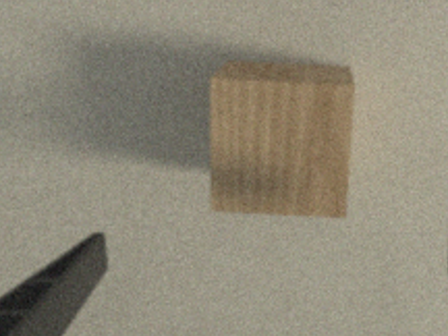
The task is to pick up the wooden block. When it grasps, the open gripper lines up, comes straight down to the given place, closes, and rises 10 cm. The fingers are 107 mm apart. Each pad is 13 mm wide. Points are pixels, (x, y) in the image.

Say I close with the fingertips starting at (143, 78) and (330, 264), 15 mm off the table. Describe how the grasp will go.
It slips out as the fingers close.
